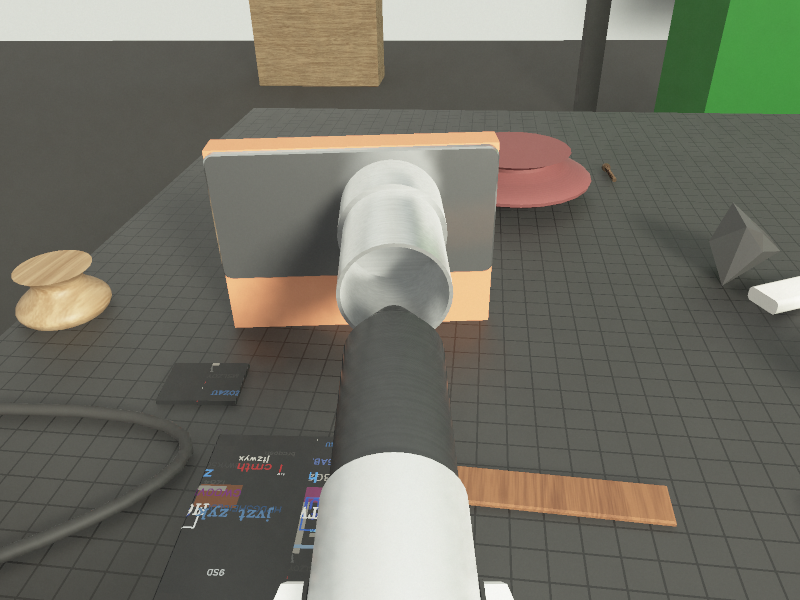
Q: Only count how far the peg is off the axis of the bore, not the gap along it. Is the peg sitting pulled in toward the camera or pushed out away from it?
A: Pushed out away from the camera, 4 mm.
